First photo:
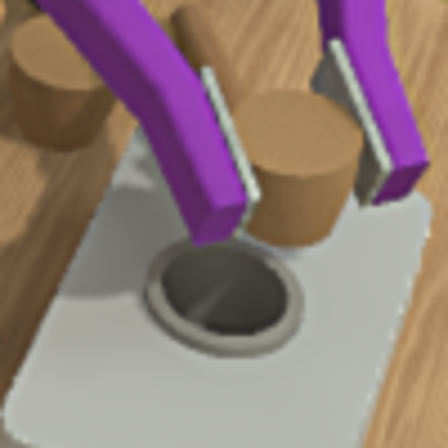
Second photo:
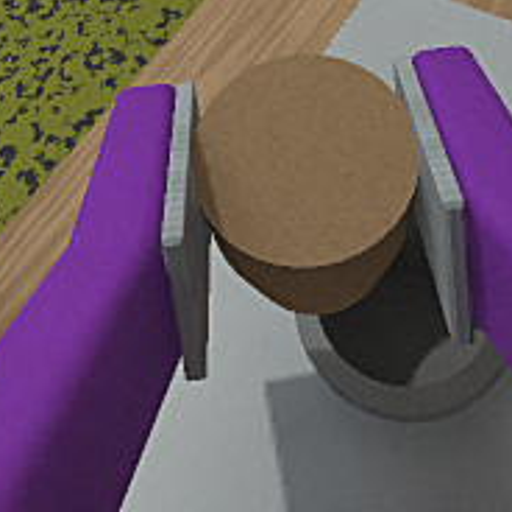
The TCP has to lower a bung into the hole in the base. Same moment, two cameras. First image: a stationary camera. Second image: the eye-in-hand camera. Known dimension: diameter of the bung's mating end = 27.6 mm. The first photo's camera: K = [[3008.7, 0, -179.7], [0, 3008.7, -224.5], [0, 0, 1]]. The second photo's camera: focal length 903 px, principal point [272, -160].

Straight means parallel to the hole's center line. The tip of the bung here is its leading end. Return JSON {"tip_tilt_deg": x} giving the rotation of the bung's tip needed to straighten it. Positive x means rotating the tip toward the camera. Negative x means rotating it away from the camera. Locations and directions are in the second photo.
{"tip_tilt_deg": 3}
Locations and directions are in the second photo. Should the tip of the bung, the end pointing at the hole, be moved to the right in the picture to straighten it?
Yes
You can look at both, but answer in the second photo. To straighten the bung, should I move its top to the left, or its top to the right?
Top to the left
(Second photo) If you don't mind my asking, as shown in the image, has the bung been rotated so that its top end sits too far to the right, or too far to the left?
Its top end sits 4° too far to the right.
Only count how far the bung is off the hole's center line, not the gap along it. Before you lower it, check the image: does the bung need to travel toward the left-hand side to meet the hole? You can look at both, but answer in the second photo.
No
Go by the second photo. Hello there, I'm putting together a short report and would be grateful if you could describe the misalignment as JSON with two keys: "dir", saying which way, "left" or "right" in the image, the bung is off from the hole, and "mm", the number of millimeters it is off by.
{"dir": "left", "mm": 11.7}
